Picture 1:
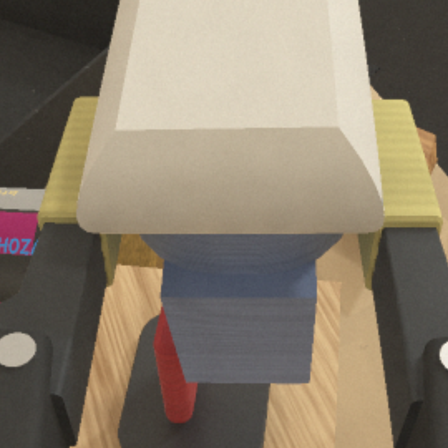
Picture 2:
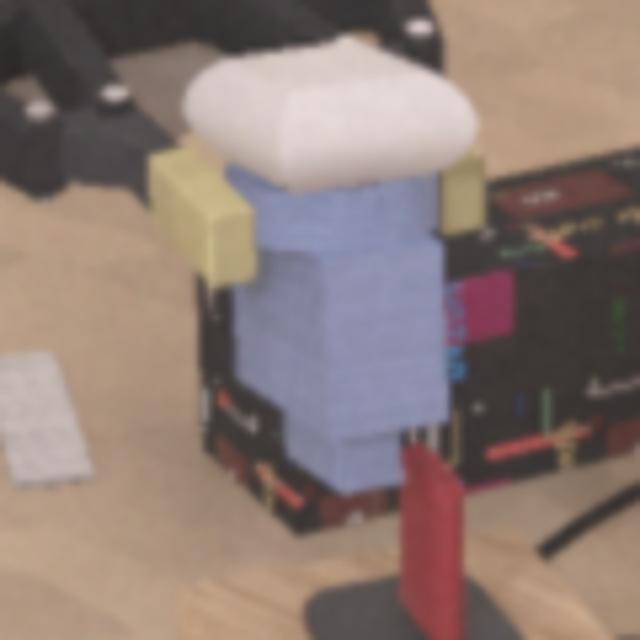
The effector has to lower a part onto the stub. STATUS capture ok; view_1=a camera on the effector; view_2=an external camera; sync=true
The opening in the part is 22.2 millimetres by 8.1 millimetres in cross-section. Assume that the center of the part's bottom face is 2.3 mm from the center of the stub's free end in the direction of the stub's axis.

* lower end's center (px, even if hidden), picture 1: [253, 309]
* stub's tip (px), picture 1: [174, 311]
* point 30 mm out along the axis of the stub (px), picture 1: [161, 213]
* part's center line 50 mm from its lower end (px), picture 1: [241, 156]
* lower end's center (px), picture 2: [343, 468]
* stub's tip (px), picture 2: [430, 463]
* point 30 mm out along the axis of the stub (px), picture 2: [429, 313]
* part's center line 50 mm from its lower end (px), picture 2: [330, 199]
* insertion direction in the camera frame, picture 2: [0.09, 0.90, 0.42]
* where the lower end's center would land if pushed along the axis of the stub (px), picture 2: [343, 479]
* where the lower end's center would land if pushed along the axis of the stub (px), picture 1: [253, 315]

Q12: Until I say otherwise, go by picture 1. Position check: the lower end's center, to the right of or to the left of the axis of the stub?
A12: right

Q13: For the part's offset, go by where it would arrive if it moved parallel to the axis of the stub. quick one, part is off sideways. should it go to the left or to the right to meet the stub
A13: to the left

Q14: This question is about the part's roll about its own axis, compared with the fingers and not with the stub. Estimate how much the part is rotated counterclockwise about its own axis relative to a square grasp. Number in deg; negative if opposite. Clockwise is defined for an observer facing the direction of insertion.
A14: -1.2

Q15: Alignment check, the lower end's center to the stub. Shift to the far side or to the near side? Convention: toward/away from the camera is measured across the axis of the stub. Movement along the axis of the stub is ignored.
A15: far side

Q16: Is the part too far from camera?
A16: No

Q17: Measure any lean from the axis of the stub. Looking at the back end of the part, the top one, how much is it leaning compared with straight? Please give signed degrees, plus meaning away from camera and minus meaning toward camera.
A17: -8.5°

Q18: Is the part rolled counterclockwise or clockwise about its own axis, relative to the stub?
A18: counterclockwise

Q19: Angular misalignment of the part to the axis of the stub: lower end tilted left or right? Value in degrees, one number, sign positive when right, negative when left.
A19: 3.2

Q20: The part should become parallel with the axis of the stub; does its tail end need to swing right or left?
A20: right
